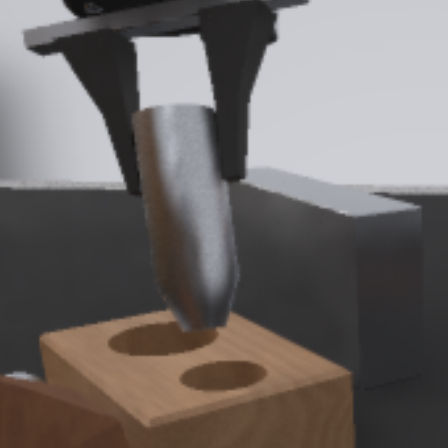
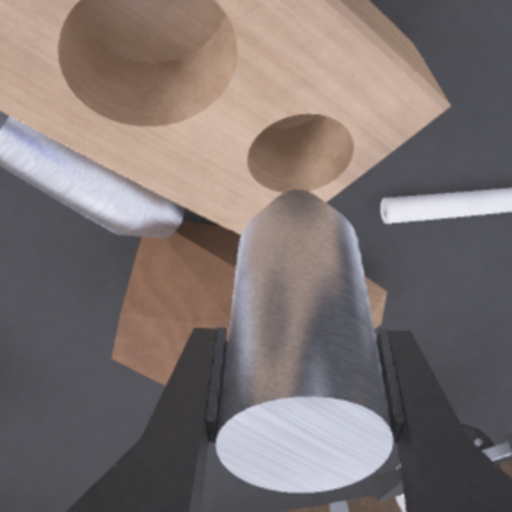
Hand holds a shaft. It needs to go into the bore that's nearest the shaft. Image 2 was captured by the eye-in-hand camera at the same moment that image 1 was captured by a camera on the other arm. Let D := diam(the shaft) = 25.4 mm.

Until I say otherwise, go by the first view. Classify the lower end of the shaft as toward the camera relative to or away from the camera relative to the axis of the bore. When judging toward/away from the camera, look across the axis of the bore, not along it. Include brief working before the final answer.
The first view: tip at (204, 329), bore at (223, 375)
The second view: tip at (297, 213), bore at (301, 156)
Let g be the gap along the axis, d the offset away from the first view's camera, and s the offset to the right in the first view
s ≈ -4.5 mm
In the first view it looks 14.6 mm out along the axis: 0.94 g + 0.35 d = 14.6
In the second view it looks 12.9 mm out along the axis: 0.7 g - 0.7 d - 0.11 s = 12.9
Solving: g = 16.1 mm, d = -1.6 mm
Answer: toward

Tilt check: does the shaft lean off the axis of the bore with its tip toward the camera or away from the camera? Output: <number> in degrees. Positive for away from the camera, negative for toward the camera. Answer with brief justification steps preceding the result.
If it were straight, the shaft would be seen about 73° from end-on
It's seen about 92° from end-on
Its rear end leans 92 - 73 = 19° away from the camera, so its tip points toward the camera
Answer: -19

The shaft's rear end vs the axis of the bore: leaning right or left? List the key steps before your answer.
Tip at (204, 329)
50 mm back along its center line: (182, 166)
If it were straight, that would be at (186, 163)
The difference has a component of 5.6 px left
At about 3.48 px/mm, that's 5.6 / 3.48 = 1.6 mm
Its rear end leans asin(1.6 / 50) = 2° that way, so its tip points right
Answer: left
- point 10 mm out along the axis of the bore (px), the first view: (221, 345)
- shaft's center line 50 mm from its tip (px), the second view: (302, 374)
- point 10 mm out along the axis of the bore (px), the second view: (308, 184)
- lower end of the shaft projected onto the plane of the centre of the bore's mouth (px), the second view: (286, 166)
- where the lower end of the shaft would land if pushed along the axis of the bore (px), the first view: (209, 378)
